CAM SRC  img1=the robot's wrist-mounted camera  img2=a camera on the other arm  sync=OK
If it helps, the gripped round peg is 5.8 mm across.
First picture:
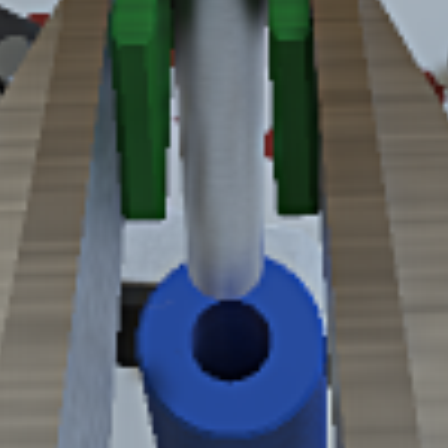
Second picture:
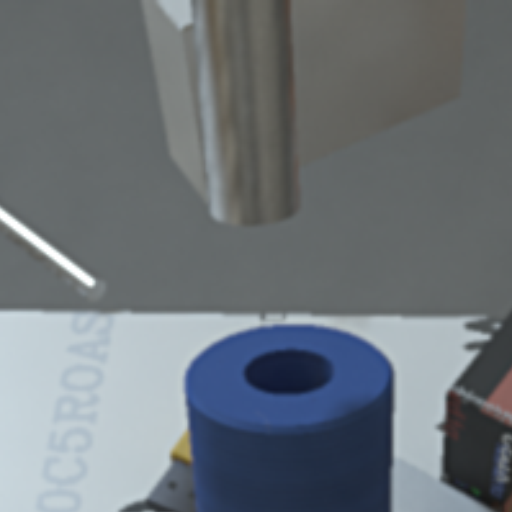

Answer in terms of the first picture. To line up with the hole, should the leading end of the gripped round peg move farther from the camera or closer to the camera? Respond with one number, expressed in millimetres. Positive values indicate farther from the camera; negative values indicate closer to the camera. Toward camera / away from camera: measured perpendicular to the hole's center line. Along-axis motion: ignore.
-1.8
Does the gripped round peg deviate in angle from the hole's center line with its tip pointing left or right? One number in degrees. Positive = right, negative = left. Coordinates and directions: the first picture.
-2
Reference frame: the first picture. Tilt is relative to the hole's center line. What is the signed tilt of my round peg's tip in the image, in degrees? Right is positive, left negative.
-2°
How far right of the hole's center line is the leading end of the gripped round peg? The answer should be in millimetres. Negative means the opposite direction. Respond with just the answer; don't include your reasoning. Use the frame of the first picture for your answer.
0.2
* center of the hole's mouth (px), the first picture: (230,340)
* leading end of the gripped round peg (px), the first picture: (225,262)
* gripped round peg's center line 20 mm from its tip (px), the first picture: (222,151)
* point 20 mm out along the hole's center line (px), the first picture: (220,246)
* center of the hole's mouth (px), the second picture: (289,371)
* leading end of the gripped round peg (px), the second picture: (255,208)
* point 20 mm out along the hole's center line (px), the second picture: (277,76)
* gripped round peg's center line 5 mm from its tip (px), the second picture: (249,128)
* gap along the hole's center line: 12.0 mm
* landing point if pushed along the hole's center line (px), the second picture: (264,374)
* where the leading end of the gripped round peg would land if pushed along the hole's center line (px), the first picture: (231,317)
